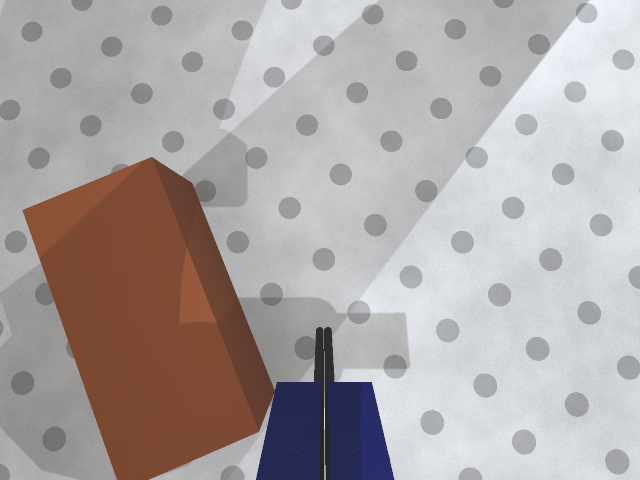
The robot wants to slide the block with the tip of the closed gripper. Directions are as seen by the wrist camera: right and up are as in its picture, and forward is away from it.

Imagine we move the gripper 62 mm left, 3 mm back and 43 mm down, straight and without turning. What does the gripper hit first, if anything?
The block

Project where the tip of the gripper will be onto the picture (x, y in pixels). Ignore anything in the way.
[171, 446]

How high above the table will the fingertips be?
29 mm

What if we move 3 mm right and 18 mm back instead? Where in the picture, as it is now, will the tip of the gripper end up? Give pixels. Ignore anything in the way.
[333, 353]

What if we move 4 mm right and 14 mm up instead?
[333, 305]

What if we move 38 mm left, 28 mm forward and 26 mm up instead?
[247, 271]

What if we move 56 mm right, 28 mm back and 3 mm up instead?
[491, 354]

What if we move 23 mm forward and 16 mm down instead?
[323, 359]
